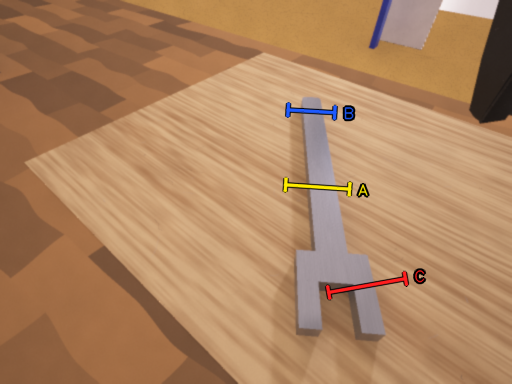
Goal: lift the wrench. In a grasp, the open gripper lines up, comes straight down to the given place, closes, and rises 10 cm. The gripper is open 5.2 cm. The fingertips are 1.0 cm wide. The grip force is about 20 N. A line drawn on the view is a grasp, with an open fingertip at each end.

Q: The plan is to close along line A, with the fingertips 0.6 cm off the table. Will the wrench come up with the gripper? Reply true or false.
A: true
